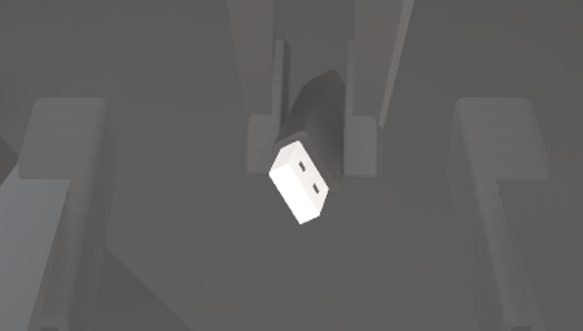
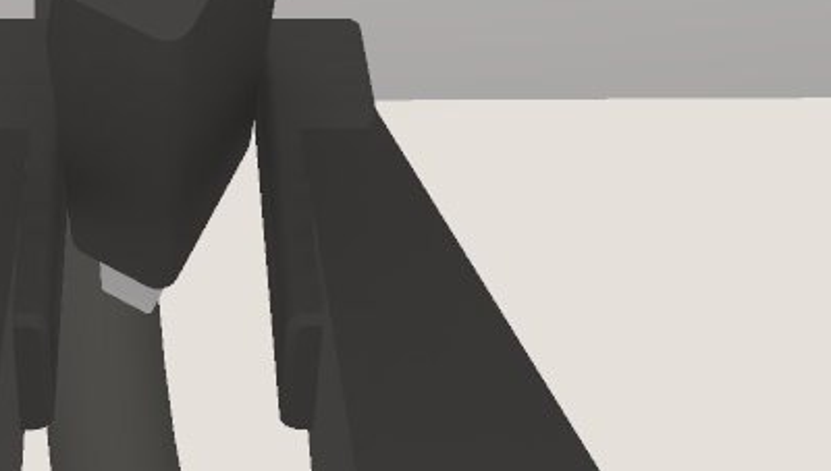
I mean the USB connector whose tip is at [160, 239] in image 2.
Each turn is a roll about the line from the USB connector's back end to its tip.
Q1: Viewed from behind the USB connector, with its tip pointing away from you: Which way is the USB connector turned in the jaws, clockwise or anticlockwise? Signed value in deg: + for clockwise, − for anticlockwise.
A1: 28
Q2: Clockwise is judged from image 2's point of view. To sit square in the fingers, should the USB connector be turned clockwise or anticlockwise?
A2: anticlockwise
